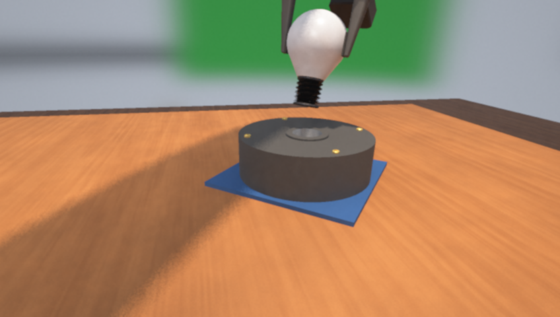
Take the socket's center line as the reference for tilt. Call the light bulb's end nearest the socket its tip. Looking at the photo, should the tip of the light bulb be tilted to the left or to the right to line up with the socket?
To the right.
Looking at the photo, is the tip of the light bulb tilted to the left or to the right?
To the left.
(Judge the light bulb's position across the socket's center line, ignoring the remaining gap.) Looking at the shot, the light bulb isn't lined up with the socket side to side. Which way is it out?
Left
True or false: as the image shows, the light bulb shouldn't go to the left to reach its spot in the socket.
True
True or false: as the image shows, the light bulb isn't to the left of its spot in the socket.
False
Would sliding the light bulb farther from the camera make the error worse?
Yes
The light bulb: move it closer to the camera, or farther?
Closer
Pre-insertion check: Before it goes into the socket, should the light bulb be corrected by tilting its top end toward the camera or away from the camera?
Its top end should be tilted 14° toward the camera.
